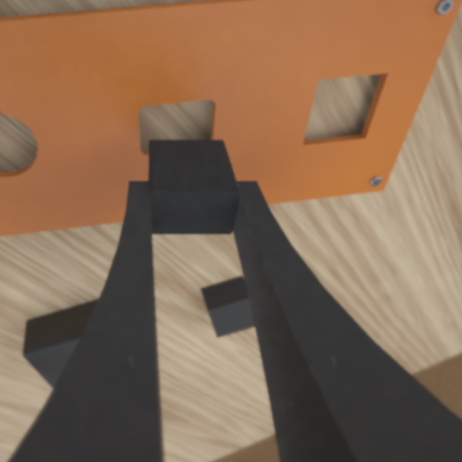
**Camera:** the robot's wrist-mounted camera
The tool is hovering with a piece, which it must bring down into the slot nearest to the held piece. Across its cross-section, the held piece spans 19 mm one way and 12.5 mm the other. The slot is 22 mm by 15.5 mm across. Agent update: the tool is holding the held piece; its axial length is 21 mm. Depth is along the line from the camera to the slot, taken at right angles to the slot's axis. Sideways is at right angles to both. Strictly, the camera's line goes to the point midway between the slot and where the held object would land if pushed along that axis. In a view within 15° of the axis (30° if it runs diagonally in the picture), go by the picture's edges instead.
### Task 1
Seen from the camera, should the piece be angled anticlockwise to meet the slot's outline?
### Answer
Yes
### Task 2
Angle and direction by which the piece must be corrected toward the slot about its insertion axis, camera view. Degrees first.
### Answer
3° counterclockwise
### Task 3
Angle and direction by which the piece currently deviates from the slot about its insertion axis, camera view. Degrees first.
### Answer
3° clockwise
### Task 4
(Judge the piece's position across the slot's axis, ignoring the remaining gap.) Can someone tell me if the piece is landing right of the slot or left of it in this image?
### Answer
It's landing left of it.
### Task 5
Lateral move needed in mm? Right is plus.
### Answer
1 mm
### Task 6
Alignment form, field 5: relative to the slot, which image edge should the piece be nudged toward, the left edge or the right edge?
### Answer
Right edge
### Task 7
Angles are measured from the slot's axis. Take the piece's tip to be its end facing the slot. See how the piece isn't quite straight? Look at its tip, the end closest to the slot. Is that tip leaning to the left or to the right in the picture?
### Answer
Right
